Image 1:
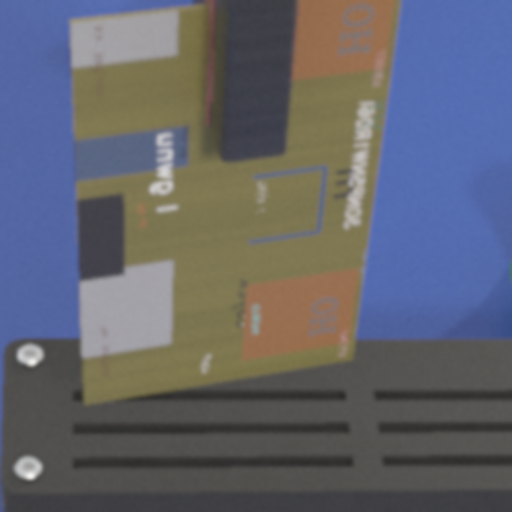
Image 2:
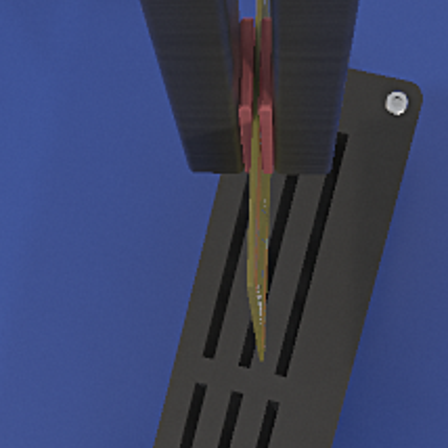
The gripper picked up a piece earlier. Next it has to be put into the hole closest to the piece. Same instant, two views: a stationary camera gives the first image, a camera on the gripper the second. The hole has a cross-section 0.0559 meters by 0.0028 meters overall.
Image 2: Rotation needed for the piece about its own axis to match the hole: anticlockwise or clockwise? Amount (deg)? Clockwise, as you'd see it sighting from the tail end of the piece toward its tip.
12° clockwise
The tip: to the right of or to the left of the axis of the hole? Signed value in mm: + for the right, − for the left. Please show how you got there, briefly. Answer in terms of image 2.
Tip at (266, 233), hole at (274, 247)
Gap along the axis ≈ 15.4 mm
Pushed straight in, it lands at (270, 250)
Its miss has a component of 4.5 px to the left
Scale that way ≈ 4.37 px/mm
Offset = 4.5 / 4.37 = 1.0 mm
=> -1.0
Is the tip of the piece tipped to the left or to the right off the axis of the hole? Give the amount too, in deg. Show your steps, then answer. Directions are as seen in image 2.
Tip at (266, 233)
50 mm back along its center line: (262, 160)
If it were straight, that would be at (250, 159)
The difference has a component of 12.1 px to the right
At about 6.08 px/mm, that's 12.1 / 6.08 = 2.0 mm
Its tail end leans asin(2.0 / 50) = 2° that way, so its tip points to the left
=> 2° left
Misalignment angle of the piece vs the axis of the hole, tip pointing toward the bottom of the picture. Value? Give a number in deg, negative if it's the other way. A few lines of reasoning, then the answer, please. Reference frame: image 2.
Tip at (266, 233)
50 mm back along its center line: (262, 160)
If it were straight, that would be at (250, 159)
The difference has a component of 1.2 px toward the bottom of the picture
At about 6.24 px/mm, that's 1.2 / 6.24 = 0.2 mm
Its tail end leans asin(0.2 / 50) = 0° that way
=> 0
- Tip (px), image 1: (220, 380)
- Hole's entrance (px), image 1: (212, 428)
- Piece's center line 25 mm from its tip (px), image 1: (225, 286)
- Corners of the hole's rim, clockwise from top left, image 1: (72, 423), (348, 422), (350, 433), (72, 434)
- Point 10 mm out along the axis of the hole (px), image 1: (214, 395)
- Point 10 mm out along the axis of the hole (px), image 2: (272, 236)
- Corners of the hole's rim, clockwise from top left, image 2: (299, 122), (311, 125), (249, 368), (238, 365)
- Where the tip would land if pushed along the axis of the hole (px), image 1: (216, 431)
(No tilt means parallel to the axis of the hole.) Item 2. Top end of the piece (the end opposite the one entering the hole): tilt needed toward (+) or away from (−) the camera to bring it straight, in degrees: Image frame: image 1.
2°
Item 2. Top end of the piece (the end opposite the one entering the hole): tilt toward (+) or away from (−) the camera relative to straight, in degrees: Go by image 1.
-2°
